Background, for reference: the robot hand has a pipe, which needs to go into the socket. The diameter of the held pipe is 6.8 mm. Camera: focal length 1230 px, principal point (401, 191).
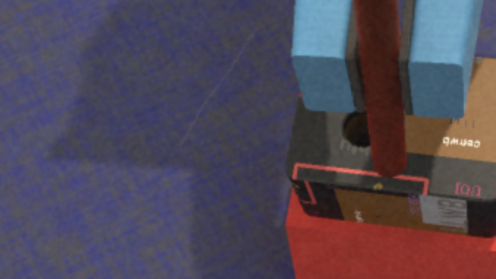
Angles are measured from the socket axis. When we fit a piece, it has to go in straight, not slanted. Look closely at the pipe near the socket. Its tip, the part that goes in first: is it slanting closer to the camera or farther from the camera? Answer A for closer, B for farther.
A
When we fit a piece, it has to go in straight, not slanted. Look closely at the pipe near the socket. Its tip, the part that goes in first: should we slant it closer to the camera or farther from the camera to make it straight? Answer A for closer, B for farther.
B
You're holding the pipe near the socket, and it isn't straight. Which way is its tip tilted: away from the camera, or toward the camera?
toward
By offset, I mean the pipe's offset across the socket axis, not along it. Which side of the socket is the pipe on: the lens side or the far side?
the lens side
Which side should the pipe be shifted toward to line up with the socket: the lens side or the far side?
the far side
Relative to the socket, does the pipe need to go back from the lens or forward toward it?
Back from the lens, 13.3 mm.
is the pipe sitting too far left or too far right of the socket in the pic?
too far right
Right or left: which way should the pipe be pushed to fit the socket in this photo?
It should be pushed to the left.
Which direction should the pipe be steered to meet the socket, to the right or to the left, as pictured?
It should be steered to the left.
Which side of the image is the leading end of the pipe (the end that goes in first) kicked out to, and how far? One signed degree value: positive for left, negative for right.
3°
